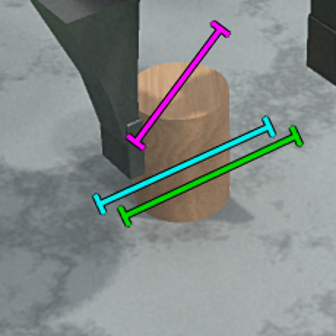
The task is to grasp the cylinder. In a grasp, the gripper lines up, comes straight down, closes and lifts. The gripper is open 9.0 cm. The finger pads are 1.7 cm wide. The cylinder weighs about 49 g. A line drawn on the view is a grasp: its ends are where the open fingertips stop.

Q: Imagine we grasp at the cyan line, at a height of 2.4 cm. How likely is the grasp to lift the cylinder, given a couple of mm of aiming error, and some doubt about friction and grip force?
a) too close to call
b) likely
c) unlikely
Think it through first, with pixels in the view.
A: Open fingertips: [99, 204] and [269, 126]
Way in: clear.
The fingers overlap it by 3.2 cm from their tips.
Width at the pads: 4.2 cm
Once gripped, the pads press on it head-on.
Weight: about 49 g
Center of mass: [180, 142], 1.0 cm horizontally from the middle of where it's gripped
The pads can hold that.
Answer: b
